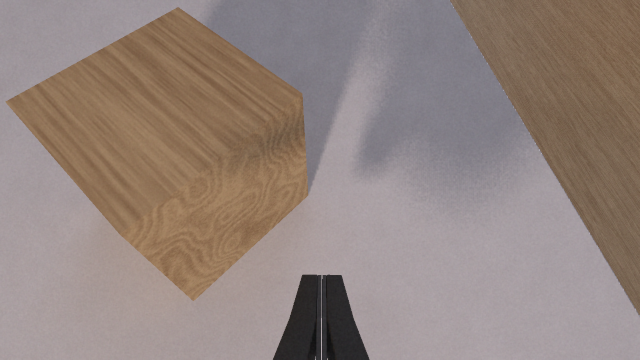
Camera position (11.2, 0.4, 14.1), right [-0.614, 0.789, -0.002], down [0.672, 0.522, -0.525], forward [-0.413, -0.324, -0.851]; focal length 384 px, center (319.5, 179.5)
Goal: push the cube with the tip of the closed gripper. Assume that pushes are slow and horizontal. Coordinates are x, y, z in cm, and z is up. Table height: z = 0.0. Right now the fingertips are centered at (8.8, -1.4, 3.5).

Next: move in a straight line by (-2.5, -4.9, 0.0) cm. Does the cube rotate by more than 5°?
Yes.

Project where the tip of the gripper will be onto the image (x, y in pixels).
(254, 146)

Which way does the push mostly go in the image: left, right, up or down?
up

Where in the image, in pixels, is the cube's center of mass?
(186, 157)
